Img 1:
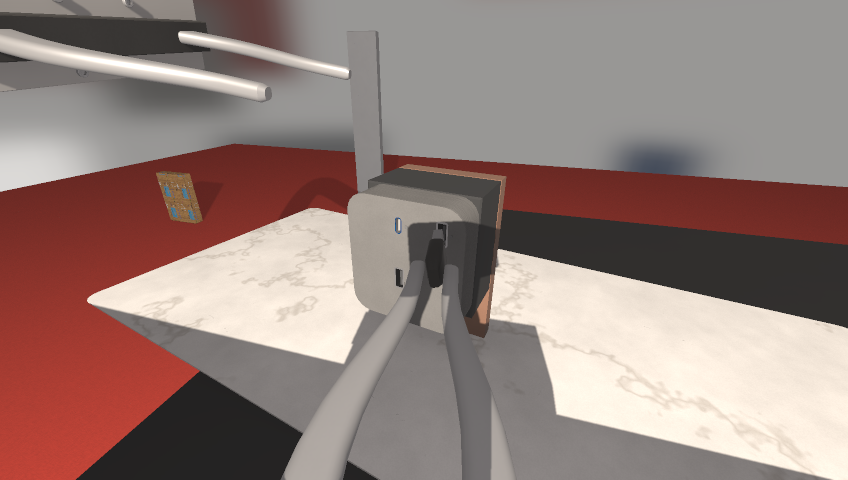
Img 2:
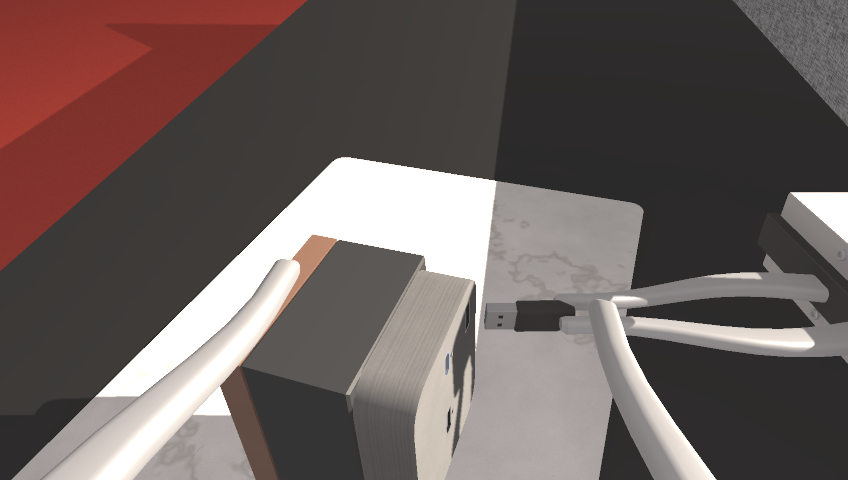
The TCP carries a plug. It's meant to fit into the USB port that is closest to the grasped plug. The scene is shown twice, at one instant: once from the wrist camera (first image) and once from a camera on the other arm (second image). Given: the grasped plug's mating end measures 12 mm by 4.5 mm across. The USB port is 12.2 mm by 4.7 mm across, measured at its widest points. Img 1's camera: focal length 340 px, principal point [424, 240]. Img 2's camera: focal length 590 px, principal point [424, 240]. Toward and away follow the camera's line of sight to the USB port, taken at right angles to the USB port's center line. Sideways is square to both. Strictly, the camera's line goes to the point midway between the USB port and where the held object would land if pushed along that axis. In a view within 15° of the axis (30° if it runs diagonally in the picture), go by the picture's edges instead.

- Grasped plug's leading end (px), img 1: [439, 240]
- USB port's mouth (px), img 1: [441, 234]
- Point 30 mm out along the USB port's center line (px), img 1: [415, 258]
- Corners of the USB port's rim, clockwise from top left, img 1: [438, 223], [446, 224], [445, 246], [437, 244]
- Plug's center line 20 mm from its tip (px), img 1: [436, 260]
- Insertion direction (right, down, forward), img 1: [0.44, -0.37, 0.82]
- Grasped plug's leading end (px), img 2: [485, 316]
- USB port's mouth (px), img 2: [467, 316]
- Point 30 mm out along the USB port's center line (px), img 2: [541, 332]
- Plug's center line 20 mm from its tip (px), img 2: [535, 316]
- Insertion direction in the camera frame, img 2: [-0.94, -0.17, 0.29]
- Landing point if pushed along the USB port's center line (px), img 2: [468, 312]
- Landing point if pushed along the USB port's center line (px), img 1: [445, 234]

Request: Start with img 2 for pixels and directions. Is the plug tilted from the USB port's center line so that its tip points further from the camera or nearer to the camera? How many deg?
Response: 16° nearer

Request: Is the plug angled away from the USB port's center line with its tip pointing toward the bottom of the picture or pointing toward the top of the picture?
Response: Down

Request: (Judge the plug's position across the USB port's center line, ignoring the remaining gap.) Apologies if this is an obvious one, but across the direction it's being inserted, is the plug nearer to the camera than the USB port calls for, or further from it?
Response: further

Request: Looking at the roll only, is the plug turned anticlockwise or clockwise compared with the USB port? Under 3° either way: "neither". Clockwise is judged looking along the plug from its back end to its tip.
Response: Anticlockwise

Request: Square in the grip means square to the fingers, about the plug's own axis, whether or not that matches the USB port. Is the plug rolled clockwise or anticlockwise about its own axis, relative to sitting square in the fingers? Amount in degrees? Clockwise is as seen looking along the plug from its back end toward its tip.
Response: 14° anticlockwise
